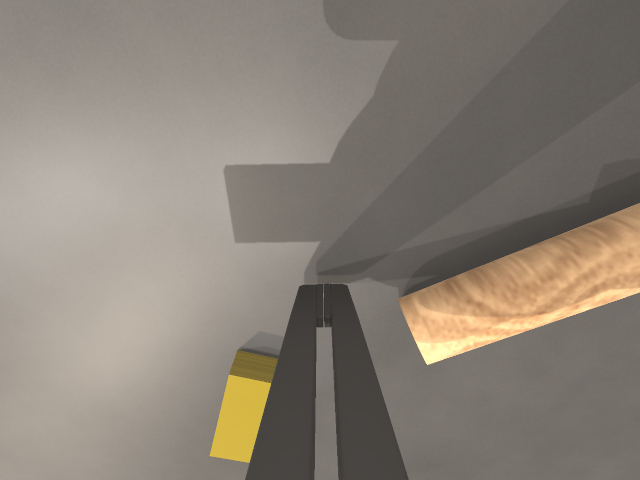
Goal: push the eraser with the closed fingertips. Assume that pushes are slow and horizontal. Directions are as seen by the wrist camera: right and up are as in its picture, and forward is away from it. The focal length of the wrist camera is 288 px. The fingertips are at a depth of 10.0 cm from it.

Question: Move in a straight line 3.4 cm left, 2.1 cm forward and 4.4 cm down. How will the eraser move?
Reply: It slides, and turns counterclockwise by about 20° (seen from above).
